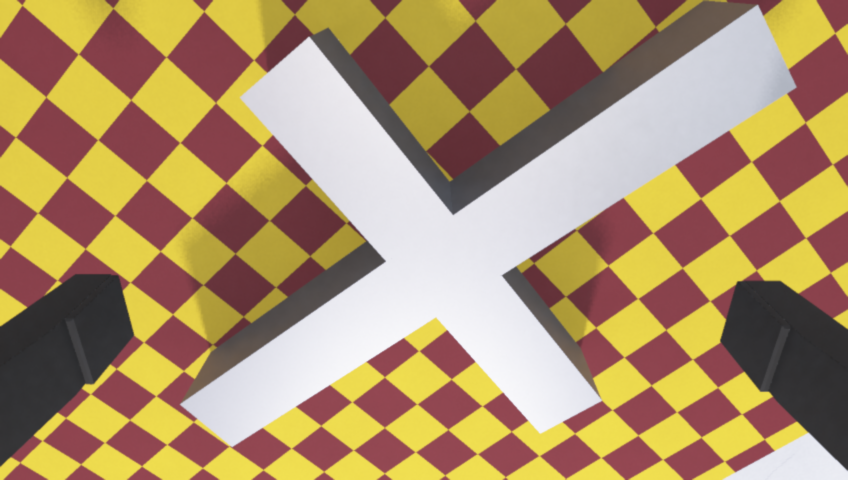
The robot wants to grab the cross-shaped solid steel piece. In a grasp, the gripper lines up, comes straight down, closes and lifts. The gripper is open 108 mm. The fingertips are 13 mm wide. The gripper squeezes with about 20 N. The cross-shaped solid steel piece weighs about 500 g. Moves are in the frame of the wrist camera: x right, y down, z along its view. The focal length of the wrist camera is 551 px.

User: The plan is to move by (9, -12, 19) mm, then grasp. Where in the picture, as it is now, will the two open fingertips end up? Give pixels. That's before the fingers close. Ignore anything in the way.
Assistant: (217, 237) and (719, 242)

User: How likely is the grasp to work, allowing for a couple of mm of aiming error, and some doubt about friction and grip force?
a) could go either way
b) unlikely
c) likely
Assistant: c
